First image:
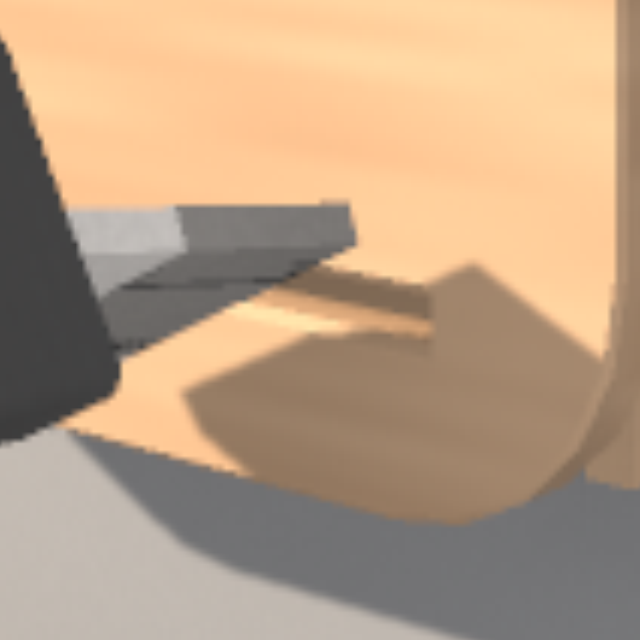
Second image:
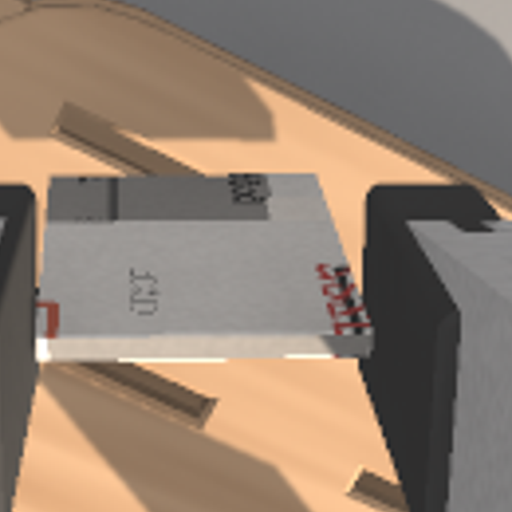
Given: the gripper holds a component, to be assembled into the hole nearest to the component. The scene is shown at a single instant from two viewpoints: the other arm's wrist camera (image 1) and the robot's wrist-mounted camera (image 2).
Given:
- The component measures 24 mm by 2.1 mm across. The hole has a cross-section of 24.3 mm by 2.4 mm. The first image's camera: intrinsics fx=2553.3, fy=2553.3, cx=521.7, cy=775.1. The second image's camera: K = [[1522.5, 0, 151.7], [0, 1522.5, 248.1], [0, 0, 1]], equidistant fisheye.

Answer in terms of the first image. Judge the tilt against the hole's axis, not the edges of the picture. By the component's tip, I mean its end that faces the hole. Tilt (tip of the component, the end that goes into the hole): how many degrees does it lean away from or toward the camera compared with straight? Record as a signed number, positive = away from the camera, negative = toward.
-2°
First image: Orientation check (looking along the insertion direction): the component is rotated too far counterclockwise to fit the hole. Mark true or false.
True
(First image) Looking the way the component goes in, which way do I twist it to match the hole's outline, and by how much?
Clockwise, 26°
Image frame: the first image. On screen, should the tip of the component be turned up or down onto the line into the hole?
up
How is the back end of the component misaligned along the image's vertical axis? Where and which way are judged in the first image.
Tilted up
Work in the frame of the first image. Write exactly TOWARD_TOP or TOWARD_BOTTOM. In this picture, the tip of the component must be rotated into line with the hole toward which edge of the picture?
TOWARD_TOP
